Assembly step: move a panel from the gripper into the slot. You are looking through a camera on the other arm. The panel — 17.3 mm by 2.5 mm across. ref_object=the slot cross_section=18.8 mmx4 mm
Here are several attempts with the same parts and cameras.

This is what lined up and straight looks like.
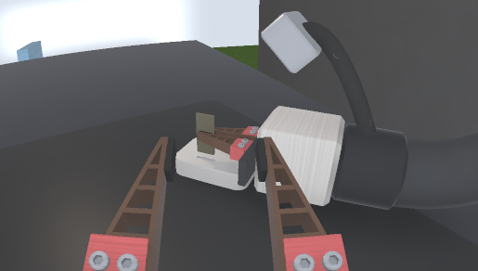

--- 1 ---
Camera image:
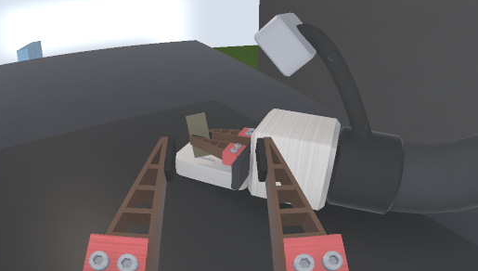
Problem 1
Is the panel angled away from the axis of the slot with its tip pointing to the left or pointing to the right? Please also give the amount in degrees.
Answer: Right, 10°
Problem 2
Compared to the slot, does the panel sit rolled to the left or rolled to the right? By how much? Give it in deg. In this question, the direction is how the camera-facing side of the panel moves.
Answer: Right, 28°
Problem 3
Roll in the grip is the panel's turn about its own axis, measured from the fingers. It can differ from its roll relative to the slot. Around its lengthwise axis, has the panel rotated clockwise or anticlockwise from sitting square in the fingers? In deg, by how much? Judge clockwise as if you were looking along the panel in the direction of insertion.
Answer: Anticlockwise, 29°
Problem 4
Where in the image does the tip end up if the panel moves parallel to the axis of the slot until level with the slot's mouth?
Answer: [204, 162]
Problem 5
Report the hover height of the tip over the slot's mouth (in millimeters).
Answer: 7.1 mm

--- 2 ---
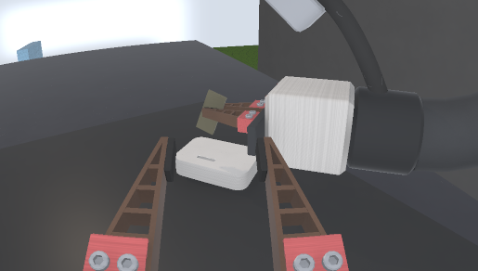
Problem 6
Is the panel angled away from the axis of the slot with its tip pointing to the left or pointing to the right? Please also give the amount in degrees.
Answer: Left, 18°
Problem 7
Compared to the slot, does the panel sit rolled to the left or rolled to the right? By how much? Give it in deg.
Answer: Right, 5°
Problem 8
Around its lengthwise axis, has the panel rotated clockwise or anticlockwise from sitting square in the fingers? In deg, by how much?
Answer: Anticlockwise, 5°
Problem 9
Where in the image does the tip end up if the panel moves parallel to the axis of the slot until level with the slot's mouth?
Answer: [205, 157]
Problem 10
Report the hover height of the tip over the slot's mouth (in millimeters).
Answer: 28.6 mm

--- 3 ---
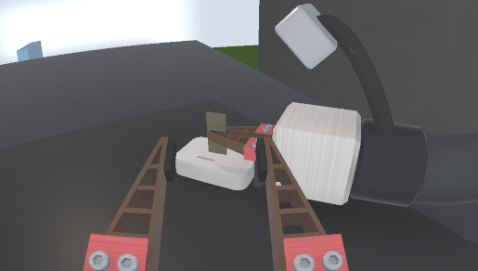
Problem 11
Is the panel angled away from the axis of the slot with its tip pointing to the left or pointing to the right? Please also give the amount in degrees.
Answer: Right, 2°
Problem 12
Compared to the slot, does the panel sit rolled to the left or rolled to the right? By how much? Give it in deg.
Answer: Right, 3°
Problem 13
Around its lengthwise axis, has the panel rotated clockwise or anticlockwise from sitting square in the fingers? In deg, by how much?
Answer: Anticlockwise, 3°
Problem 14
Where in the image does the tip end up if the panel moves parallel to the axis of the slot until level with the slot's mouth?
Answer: [217, 163]
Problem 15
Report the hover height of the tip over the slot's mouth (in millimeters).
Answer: 10.9 mm

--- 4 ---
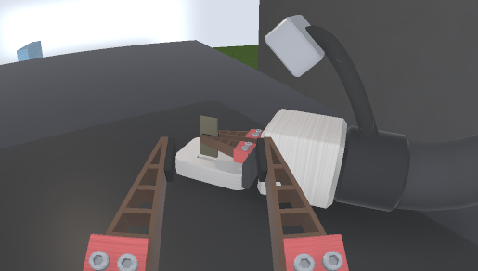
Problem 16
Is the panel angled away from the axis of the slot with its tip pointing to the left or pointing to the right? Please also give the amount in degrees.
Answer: 0°
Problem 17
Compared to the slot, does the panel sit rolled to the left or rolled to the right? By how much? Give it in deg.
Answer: 0°
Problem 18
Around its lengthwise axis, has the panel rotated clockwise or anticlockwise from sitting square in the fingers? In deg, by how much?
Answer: 0°
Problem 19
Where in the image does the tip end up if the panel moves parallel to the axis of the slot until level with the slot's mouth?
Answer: [209, 158]
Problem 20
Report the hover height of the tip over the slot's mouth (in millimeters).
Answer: 3.0 mm

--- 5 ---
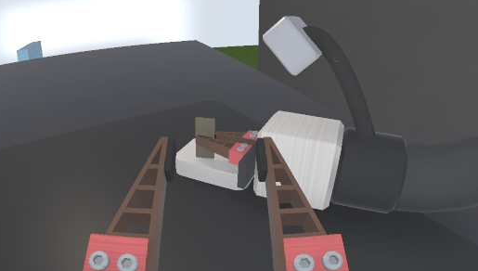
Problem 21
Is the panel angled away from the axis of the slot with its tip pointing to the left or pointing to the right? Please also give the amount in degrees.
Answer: Left, 1°
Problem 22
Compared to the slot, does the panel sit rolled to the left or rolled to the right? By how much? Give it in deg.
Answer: Right, 15°
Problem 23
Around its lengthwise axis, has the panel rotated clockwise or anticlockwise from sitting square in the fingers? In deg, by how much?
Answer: Anticlockwise, 15°
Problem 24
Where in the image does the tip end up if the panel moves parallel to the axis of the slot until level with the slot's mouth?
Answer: [205, 159]
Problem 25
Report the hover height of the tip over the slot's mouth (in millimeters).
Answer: 2.6 mm

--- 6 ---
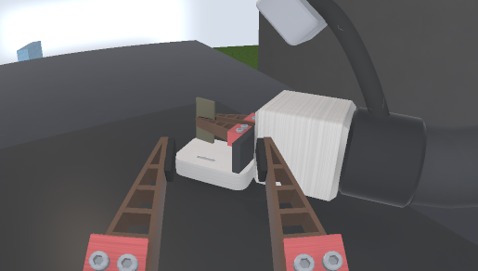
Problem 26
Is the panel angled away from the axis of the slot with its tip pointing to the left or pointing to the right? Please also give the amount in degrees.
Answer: Left, 1°
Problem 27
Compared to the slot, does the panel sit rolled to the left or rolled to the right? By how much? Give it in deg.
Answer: Left, 7°
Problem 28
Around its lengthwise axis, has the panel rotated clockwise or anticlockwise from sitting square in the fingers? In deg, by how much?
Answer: Clockwise, 1°
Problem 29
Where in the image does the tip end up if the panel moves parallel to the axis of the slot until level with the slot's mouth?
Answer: [205, 164]
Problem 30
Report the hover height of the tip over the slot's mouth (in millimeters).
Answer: 24.6 mm

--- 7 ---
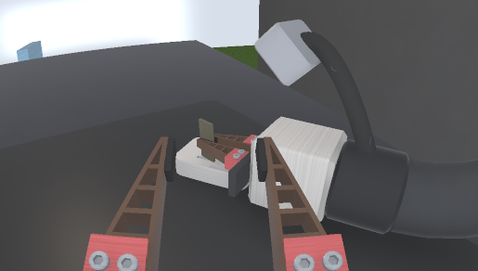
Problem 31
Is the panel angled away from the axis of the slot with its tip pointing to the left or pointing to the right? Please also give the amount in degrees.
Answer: Right, 3°
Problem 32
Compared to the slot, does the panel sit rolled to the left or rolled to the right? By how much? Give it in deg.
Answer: Left, 24°
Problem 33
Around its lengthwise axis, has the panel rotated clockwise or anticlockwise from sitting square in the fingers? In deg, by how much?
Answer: Clockwise, 16°
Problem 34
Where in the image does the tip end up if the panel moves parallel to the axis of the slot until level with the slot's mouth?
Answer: [208, 158]
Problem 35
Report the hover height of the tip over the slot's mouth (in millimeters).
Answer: 0.3 mm
